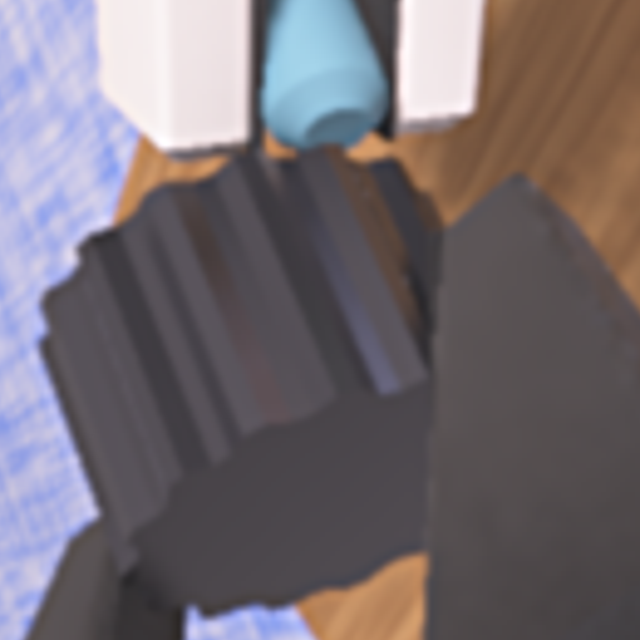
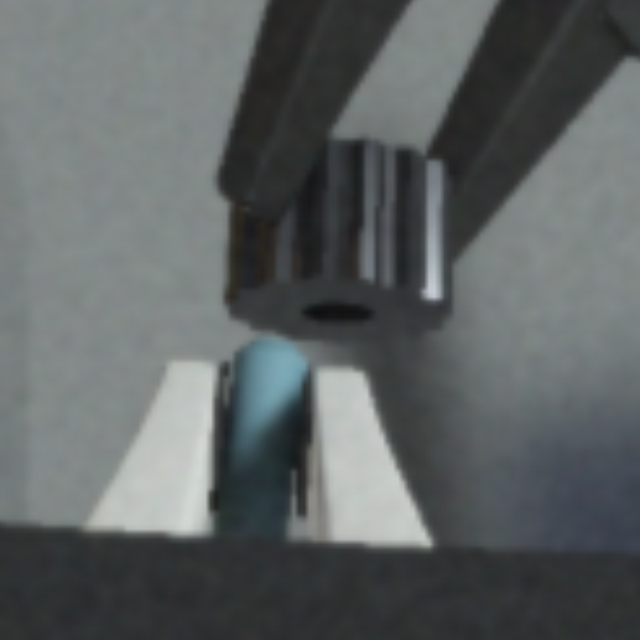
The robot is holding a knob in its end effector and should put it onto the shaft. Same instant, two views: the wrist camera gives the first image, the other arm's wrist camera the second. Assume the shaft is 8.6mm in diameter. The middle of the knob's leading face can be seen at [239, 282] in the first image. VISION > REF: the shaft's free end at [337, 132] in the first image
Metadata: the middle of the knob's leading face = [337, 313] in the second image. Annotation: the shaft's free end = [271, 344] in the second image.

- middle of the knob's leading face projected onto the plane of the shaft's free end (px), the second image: [332, 365]
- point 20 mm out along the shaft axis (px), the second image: [288, 188]
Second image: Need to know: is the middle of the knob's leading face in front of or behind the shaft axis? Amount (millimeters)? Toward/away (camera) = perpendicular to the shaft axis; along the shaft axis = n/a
7 mm behind
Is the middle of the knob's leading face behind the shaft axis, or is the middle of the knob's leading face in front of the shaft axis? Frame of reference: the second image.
behind
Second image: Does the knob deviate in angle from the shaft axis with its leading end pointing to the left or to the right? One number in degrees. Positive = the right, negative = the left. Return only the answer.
3
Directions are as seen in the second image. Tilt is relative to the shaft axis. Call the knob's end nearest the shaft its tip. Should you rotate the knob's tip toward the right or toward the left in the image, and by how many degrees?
Toward the left, 3°
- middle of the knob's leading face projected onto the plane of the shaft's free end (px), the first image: [211, 202]
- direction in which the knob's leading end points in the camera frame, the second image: [-0.05, 0.96, -0.27]
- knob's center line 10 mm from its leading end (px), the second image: [340, 237]
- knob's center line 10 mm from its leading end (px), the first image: [291, 405]
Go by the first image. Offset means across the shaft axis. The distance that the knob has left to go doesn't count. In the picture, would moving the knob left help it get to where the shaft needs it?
No
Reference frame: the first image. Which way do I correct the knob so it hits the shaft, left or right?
right
